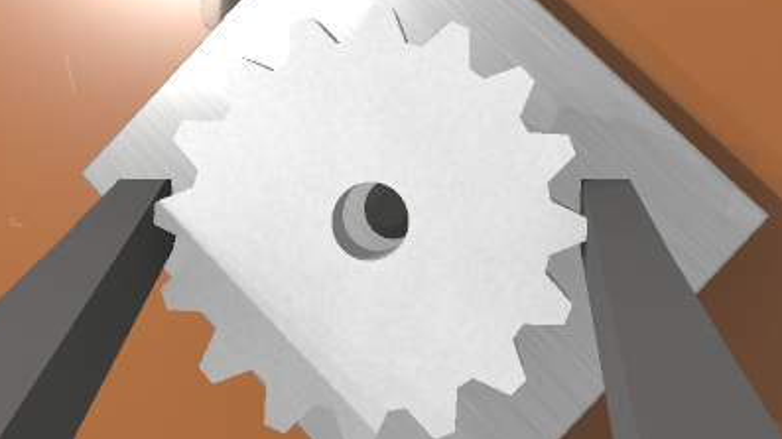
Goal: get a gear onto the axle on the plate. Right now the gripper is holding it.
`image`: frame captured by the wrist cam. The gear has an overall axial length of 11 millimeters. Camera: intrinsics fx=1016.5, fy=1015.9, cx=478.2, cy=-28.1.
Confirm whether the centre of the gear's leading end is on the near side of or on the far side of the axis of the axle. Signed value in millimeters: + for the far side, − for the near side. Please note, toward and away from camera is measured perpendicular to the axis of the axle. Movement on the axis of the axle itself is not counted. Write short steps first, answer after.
Leading end at (378, 214), axle at (389, 209)
Gap along the axis ≈ 16.7 mm
Pushed straight on, it lands at (409, 205)
Its miss has a component of 20.5 px to the near side
Scale that way ≈ 6.27 px/mm
Offset = 20.5 / 6.27 = 3.3 mm
So: -3.3
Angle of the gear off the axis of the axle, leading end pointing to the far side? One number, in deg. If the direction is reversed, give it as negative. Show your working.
If it were straight, the gear would be seen about 17° from end-on
It's seen about 7° from end-on
Its rear end leans 17 - 7 = 10° to the near side, so its leading end points to the far side
So: +10
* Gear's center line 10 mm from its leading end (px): (371, 220)
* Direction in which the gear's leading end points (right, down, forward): [0.00, 0.15, 0.99]
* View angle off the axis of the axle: 16 degrees
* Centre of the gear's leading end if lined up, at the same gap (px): (356, 218)
